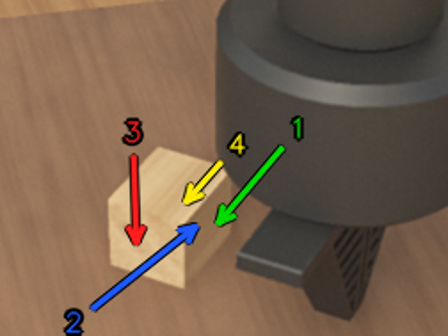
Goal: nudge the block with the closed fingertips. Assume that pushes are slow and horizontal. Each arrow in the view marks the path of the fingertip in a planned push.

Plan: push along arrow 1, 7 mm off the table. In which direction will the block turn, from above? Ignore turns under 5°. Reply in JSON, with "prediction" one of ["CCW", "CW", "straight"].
{"prediction": "CW"}
